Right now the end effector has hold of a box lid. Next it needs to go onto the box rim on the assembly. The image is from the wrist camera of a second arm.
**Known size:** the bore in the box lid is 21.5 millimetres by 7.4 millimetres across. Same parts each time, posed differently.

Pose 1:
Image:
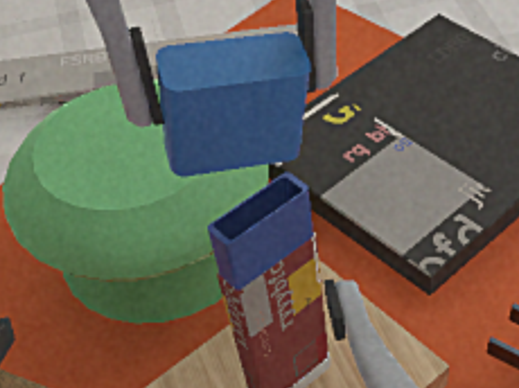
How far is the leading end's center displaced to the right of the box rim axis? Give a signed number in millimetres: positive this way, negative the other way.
-3

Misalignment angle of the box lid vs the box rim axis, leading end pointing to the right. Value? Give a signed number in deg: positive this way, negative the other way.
-8

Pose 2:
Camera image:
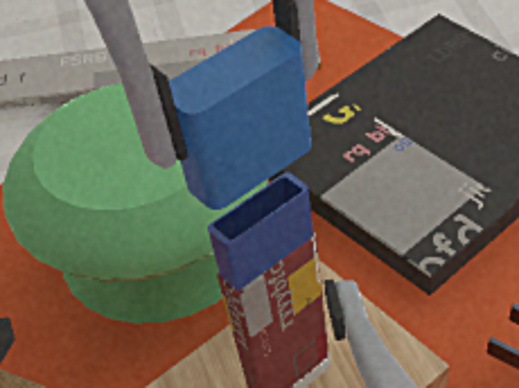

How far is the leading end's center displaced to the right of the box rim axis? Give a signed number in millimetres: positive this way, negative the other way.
0

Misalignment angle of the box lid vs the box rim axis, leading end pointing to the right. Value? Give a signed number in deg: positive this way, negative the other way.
0

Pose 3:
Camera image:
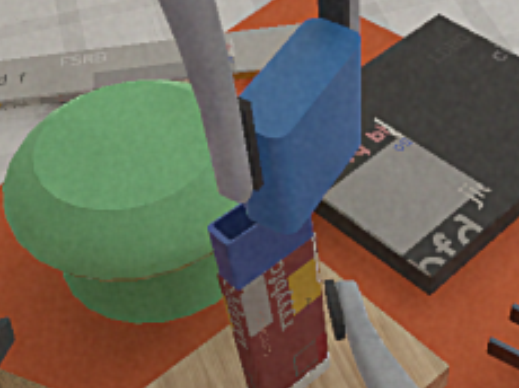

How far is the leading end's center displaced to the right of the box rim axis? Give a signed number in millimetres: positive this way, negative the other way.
9

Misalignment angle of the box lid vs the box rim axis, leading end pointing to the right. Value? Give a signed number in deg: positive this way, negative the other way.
-1

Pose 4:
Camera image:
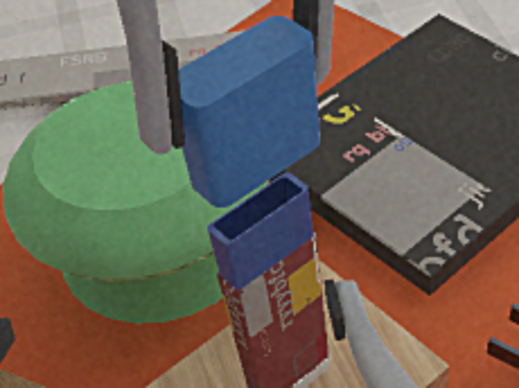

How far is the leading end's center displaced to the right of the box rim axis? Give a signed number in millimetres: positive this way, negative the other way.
1

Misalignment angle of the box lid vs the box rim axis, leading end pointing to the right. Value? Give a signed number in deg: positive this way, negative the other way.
-1

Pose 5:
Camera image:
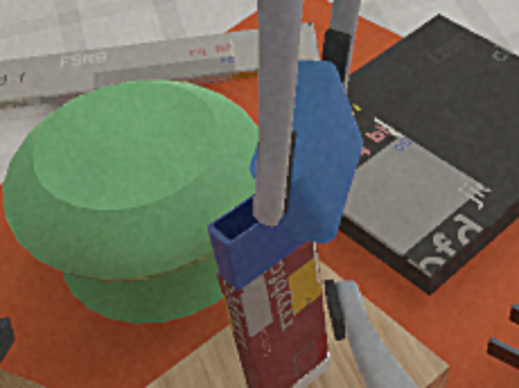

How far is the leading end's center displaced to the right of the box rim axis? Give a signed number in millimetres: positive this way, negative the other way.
13

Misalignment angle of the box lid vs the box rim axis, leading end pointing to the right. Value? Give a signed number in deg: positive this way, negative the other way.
12

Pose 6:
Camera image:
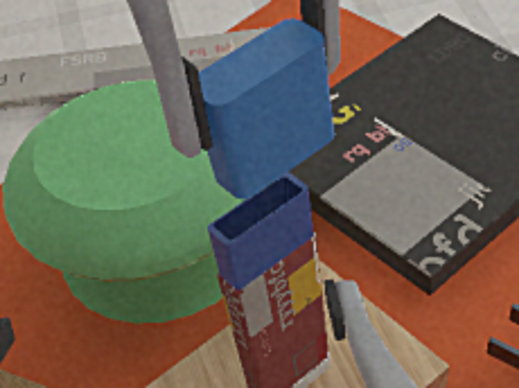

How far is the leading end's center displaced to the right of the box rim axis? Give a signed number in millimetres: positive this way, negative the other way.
5

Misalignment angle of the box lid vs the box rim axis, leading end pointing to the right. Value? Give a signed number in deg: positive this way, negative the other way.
2

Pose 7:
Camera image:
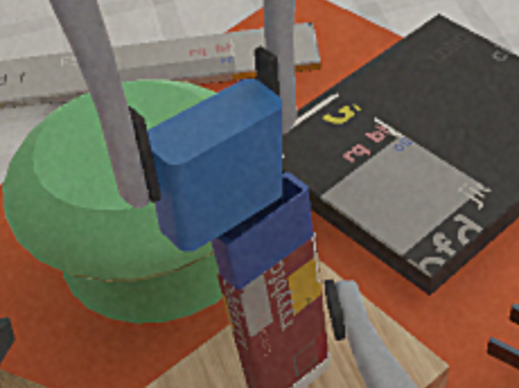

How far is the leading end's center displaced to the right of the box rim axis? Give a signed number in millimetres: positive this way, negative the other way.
-7

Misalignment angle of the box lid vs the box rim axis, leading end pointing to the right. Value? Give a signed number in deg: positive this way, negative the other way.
-6

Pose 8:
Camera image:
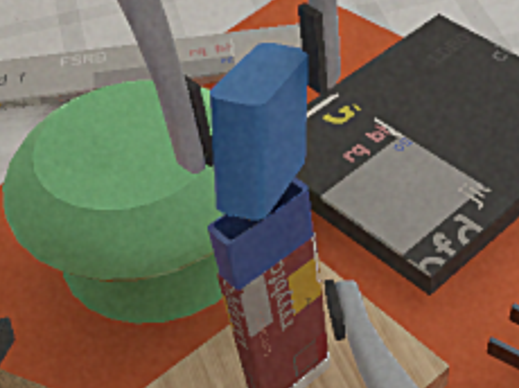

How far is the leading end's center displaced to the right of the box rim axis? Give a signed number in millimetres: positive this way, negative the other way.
2

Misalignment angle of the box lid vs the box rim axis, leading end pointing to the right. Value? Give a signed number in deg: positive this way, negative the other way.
-8
